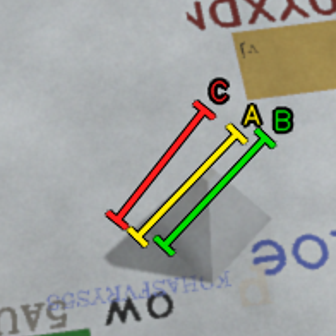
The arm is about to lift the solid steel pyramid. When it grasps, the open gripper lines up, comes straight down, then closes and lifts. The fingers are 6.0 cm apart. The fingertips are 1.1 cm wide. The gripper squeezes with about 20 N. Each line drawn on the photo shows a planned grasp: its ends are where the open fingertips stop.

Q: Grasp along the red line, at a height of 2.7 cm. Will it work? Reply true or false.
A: false
